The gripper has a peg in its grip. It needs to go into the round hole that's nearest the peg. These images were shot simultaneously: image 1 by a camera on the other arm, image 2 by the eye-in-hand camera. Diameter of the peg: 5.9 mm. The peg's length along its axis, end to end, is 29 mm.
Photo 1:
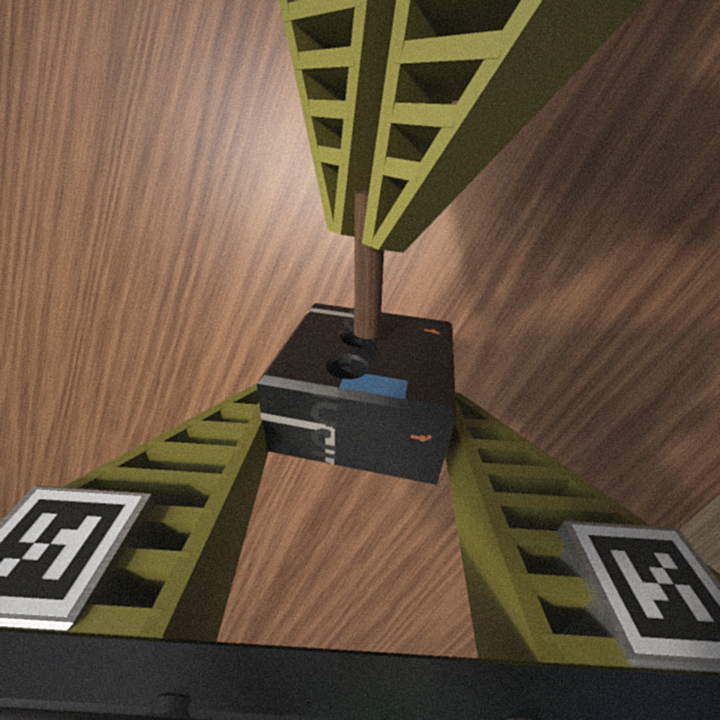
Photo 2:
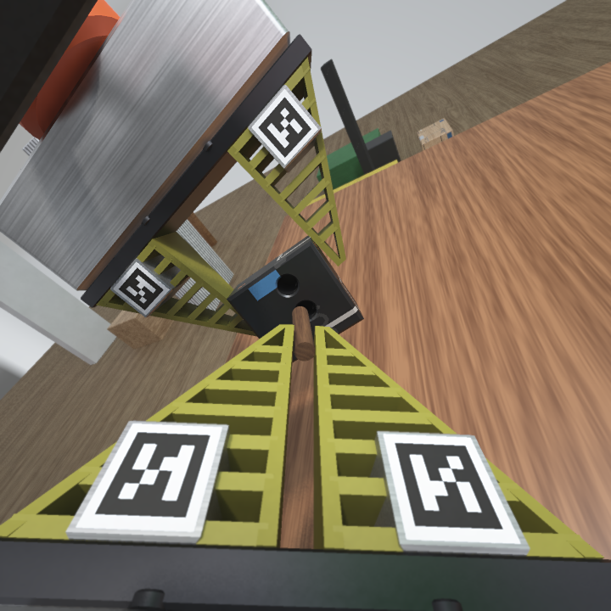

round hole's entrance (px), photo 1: (359, 337)
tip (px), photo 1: (367, 332)
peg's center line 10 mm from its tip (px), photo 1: (368, 290)
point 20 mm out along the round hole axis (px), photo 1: (364, 251)
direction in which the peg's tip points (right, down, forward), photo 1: [-0.01, 0.85, 0.53]
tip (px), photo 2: (300, 313)
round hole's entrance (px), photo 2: (306, 311)
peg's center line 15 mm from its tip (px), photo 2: (302, 330)
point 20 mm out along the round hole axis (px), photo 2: (306, 334)
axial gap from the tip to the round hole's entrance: 2.2 mm
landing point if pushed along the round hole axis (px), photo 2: (300, 311)
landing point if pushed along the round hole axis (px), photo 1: (366, 340)
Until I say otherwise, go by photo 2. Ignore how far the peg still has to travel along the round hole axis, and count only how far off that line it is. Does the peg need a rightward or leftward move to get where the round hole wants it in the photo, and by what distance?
Rightward, 2.3 mm
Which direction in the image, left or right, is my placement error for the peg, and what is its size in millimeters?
Left, 2.3 mm
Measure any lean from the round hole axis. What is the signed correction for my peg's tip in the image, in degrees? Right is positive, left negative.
4°
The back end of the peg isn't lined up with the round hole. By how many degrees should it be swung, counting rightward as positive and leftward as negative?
-4°
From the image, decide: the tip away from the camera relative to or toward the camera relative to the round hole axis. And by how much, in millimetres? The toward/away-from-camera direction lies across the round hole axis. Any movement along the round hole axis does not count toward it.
0.3 mm away
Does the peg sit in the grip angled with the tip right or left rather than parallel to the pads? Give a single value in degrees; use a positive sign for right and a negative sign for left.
-4
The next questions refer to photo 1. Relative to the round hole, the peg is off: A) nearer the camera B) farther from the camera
A
